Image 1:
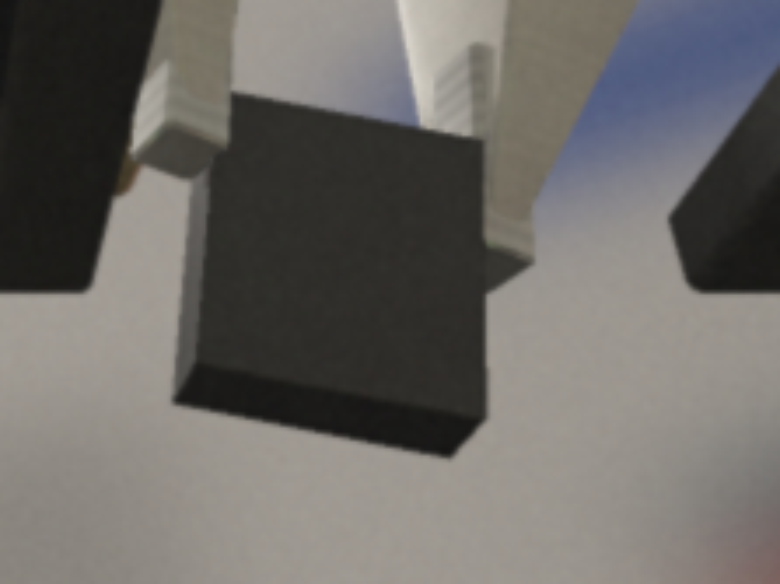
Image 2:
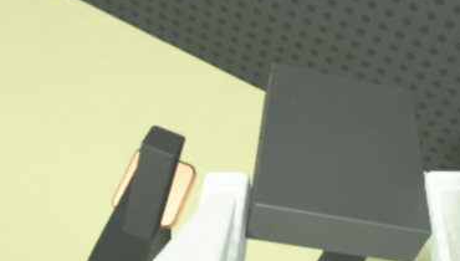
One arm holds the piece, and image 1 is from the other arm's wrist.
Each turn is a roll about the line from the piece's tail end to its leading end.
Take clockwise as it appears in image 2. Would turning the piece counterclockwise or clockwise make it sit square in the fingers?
Counterclockwise
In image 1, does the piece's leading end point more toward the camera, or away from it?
Toward
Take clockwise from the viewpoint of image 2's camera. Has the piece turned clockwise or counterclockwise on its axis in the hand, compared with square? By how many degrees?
Clockwise, 16°
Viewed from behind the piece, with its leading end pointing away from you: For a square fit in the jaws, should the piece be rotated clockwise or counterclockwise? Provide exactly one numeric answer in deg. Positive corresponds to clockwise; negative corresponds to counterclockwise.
-16
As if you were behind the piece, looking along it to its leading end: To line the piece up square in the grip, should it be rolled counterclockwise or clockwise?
Counterclockwise
